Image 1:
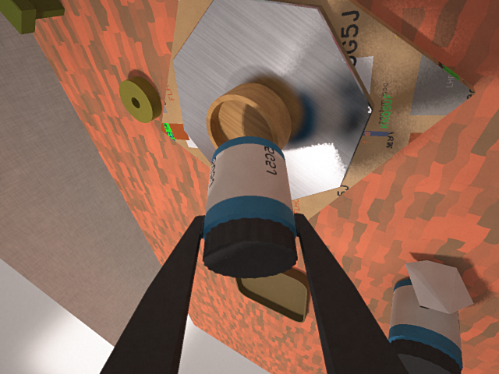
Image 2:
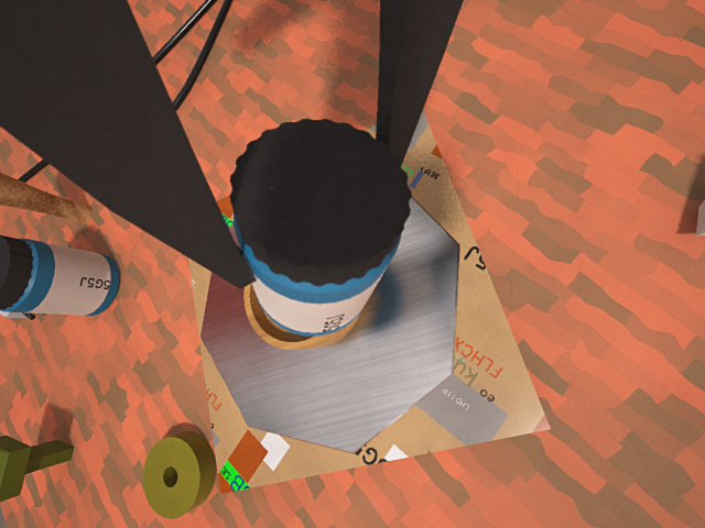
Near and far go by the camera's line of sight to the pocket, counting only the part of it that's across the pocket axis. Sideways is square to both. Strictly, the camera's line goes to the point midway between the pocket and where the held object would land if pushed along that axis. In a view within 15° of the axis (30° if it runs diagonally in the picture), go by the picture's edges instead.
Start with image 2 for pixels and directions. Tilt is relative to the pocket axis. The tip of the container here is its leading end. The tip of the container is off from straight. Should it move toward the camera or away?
toward
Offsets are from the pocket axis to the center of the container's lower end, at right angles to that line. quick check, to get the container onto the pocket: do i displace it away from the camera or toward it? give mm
away from the camera, 16.9 mm
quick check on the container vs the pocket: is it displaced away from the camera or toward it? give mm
toward the camera, 16.9 mm
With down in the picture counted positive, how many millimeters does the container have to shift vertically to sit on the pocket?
6.3 mm
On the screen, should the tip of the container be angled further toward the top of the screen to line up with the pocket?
Yes
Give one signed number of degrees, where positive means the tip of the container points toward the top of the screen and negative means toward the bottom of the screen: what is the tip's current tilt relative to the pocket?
-19.6
